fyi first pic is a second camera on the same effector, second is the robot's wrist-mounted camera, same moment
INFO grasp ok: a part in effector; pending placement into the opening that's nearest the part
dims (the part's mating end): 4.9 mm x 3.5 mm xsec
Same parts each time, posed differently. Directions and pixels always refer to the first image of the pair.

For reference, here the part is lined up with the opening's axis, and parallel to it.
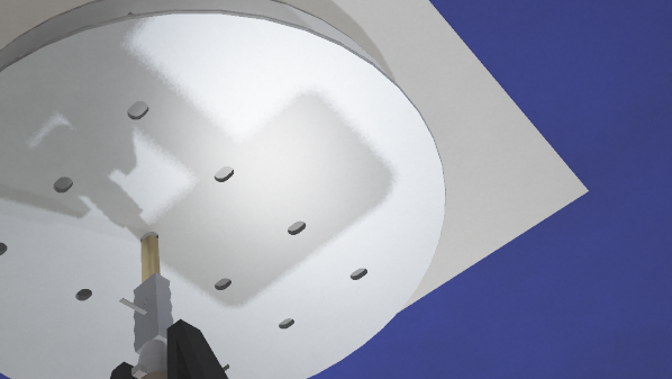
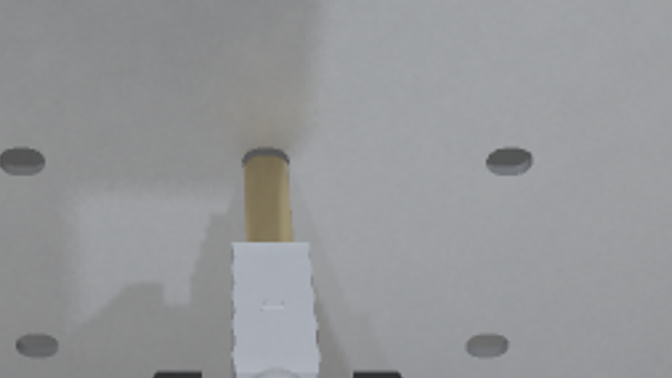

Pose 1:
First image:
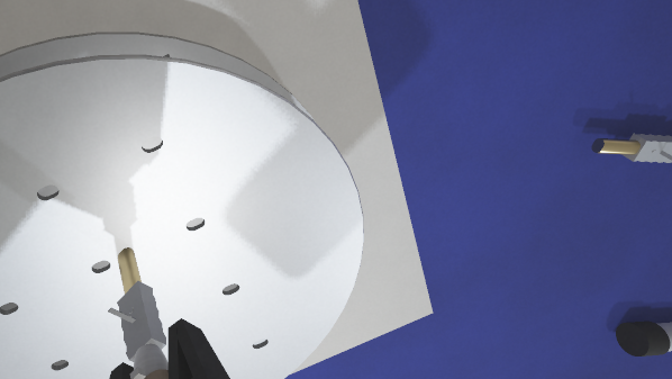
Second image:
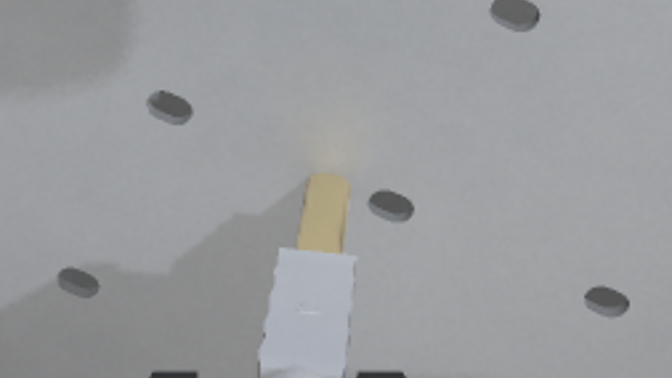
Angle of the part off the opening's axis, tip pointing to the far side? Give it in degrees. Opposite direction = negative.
+1
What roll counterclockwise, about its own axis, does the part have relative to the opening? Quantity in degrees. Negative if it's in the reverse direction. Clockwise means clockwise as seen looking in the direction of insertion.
+24
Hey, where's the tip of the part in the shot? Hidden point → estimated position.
(125, 254)
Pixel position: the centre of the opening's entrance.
(101, 266)
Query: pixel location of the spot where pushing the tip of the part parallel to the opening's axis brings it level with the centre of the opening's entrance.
(125, 253)
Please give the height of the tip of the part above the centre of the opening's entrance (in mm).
0.3 mm
